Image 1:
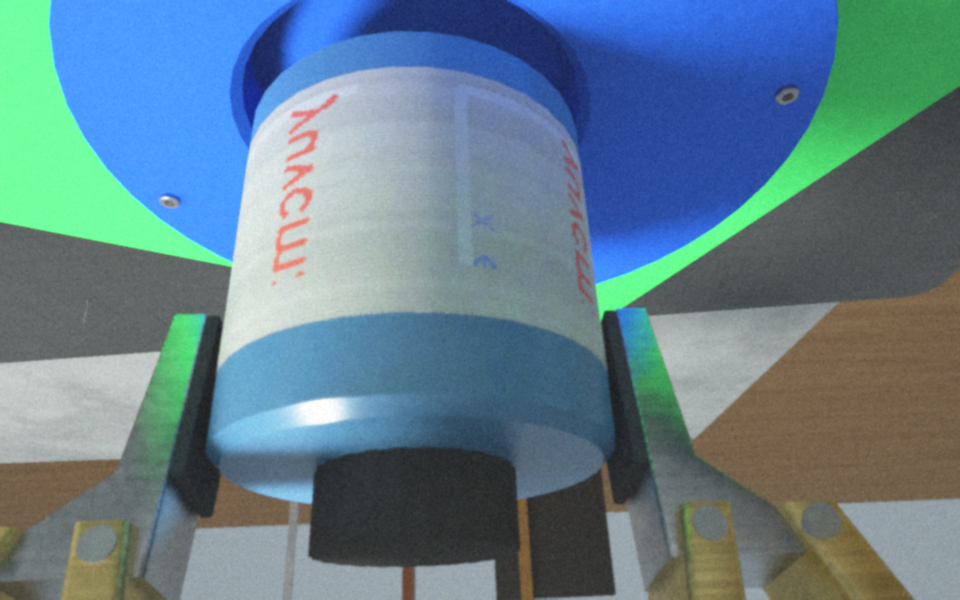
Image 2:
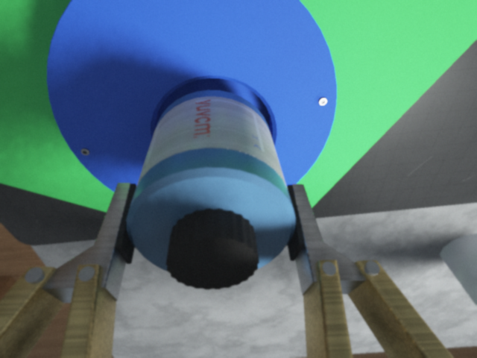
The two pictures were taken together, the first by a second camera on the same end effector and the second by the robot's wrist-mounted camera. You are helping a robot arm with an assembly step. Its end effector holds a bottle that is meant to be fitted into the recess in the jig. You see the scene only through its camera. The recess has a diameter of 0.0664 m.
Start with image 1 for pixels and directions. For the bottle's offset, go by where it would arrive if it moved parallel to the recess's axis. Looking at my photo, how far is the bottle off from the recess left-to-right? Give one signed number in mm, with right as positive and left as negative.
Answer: +0.7 mm
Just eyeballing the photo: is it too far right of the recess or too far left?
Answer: It's too far right.
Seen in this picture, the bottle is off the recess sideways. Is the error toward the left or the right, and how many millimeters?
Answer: Toward the right, 0.7 mm
